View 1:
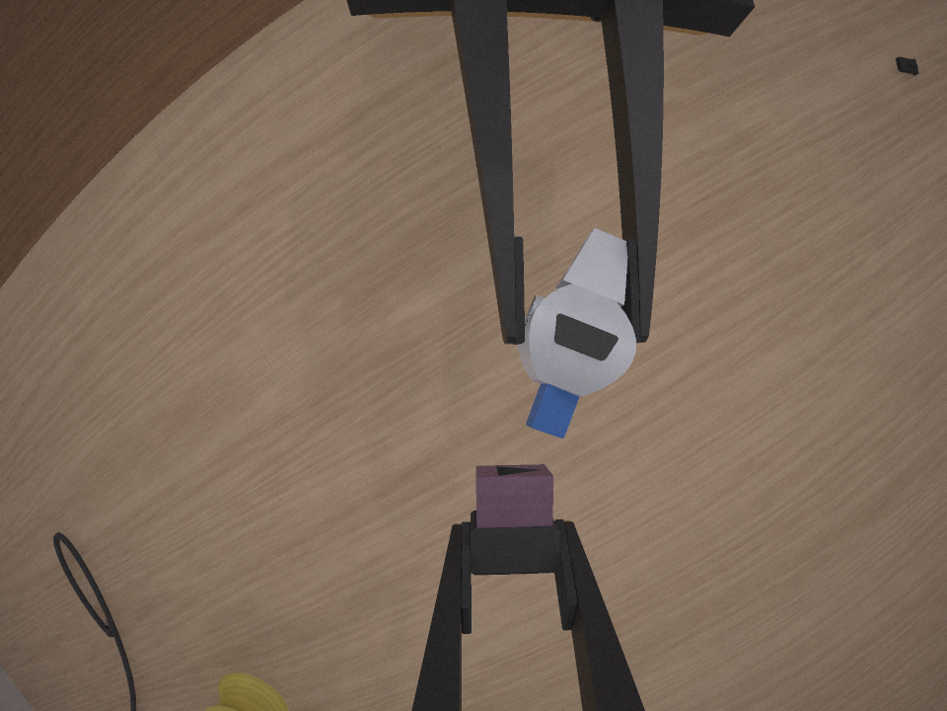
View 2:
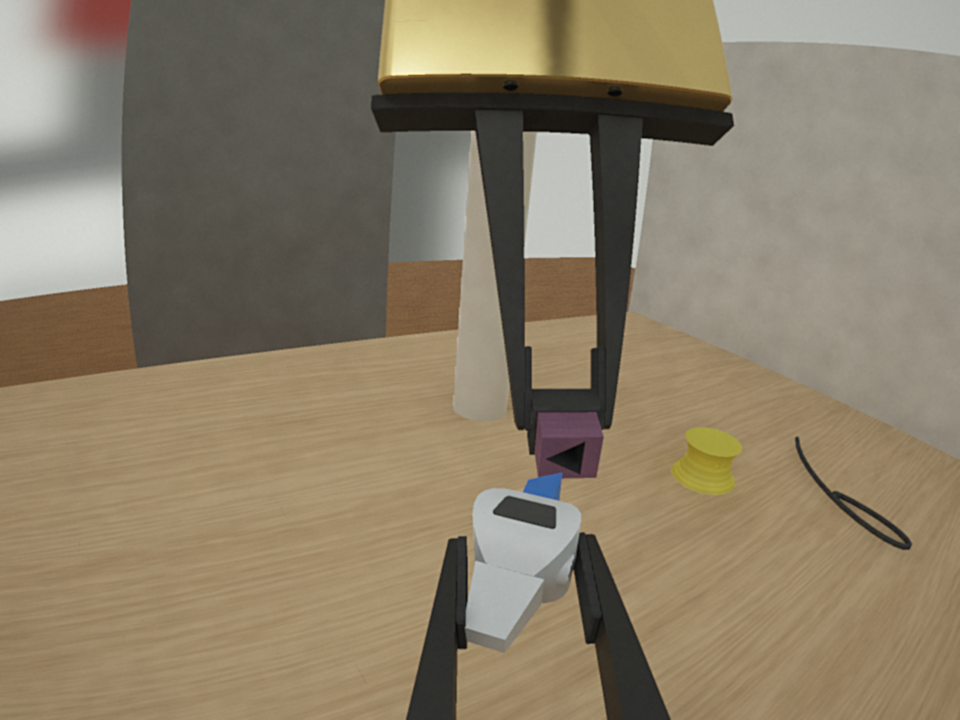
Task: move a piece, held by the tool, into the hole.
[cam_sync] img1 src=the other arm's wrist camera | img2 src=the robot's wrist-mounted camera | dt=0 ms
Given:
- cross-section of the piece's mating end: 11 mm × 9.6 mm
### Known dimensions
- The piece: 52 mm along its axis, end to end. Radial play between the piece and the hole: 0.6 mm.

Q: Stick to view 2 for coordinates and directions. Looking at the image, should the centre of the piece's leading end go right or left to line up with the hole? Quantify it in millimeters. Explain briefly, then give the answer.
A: Tip at (550, 483), hole at (570, 458)
Gap along the axis ≈ 9.7 mm
Pushed straight in, it lands at (546, 461)
Its miss has a component of 23.7 px left
Scale that way ≈ 3.43 px/mm
Offset = 23.7 / 3.43 = 6.9 mm
Answer: Right, 6.9 mm

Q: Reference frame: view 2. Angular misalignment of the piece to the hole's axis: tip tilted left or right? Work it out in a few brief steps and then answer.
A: Tip at (550, 483)
50 mm back along its center line: (487, 632)
If it were straight, that would be at (573, 639)
The difference has a component of 84.0 px left
At about 4.64 px/mm, that's 84.0 / 4.64 = 18.1 mm
Its tail end leans asin(18.1 / 50) = 21° that way, so its tip points right
Answer: Right
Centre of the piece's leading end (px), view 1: (540, 430)
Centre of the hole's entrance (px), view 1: (512, 470)
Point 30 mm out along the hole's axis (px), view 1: (511, 348)
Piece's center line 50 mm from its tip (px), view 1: (605, 245)
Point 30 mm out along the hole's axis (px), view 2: (586, 535)
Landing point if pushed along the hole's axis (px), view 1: (540, 469)

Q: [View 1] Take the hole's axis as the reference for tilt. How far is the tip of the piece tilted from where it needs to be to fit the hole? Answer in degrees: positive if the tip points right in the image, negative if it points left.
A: -21°
